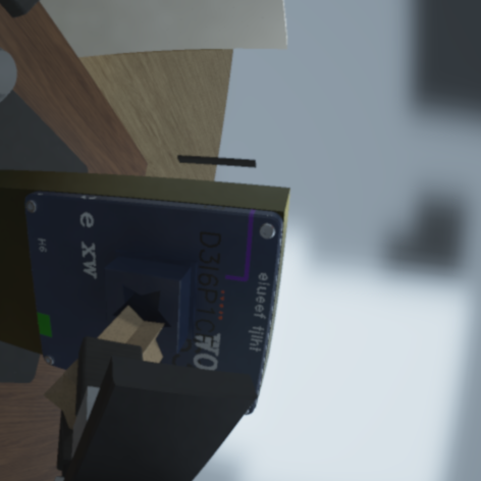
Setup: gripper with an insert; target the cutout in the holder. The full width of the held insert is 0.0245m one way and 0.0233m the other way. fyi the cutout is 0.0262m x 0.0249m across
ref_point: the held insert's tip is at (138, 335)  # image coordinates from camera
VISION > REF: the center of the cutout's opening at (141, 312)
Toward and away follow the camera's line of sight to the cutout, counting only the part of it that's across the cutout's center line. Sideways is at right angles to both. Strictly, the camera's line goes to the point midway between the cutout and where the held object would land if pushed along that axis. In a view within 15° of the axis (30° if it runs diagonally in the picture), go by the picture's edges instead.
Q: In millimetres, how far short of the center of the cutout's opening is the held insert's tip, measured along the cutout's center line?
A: 10.7 mm
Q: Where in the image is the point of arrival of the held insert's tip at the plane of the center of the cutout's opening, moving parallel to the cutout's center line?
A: (148, 321)
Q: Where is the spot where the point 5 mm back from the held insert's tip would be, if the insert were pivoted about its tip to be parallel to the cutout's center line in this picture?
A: (132, 341)
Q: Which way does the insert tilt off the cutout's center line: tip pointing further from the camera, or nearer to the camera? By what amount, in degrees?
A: 0°
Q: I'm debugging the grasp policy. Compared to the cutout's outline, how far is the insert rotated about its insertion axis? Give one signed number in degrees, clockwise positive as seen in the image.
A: 19°
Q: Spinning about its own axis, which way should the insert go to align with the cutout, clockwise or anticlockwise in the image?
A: It should go anticlockwise.
